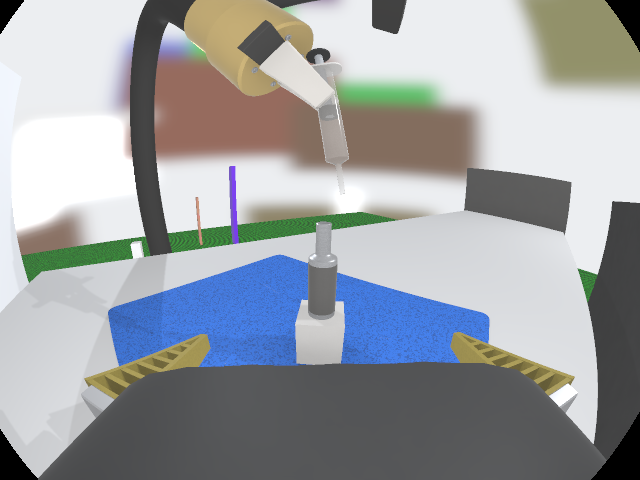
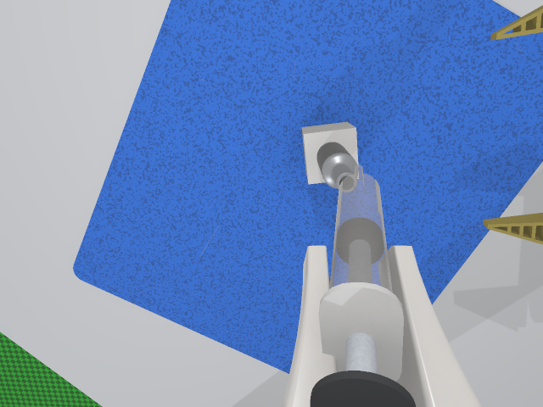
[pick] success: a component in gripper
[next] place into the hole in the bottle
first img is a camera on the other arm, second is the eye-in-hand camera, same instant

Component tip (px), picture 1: (342,193)
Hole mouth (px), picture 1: (323,223)
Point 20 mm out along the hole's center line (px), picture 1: (324,192)
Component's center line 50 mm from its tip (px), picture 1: (330,120)
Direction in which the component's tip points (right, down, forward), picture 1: [0.14, 0.99, 0.05]
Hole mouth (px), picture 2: (346,182)
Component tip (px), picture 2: (358,167)
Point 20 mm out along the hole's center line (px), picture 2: (353,194)
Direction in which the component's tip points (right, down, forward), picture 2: [0.20, -0.48, 0.86]
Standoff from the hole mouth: 1.96 cm
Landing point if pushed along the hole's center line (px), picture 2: (351,159)
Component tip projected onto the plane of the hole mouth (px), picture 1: (341,224)
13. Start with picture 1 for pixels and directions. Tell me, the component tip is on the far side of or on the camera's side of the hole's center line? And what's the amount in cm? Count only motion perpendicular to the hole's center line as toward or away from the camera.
Camera's side, 0.30 cm
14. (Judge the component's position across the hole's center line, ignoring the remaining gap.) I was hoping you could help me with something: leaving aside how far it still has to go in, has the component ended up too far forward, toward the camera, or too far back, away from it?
forward
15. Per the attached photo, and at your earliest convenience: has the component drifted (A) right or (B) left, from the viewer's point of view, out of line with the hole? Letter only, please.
A
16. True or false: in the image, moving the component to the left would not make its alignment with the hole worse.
True
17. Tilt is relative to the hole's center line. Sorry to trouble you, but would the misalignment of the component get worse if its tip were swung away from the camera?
No
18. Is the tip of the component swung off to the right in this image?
Yes.
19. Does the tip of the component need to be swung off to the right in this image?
No.
